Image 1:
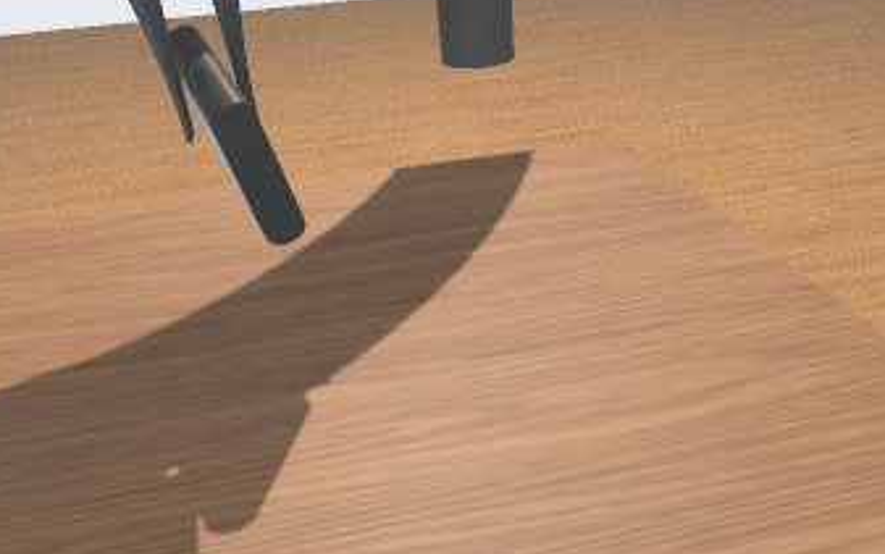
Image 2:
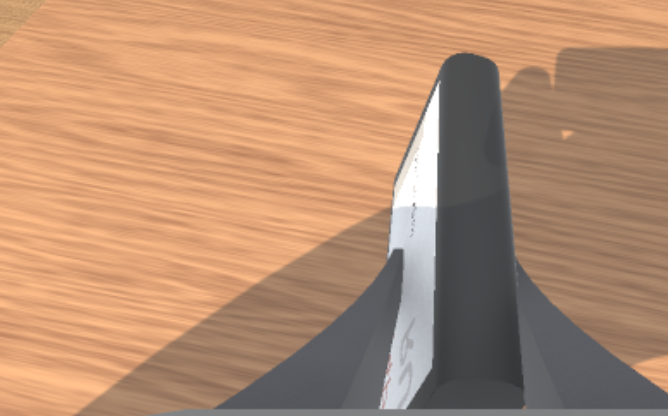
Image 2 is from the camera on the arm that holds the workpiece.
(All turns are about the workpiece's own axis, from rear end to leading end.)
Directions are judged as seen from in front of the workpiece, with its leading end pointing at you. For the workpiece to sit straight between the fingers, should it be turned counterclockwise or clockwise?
clockwise
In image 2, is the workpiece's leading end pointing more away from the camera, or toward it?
away
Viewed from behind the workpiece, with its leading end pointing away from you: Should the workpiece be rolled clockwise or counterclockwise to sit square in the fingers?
counterclockwise
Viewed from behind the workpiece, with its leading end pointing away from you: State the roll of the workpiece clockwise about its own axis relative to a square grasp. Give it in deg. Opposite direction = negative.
18.8
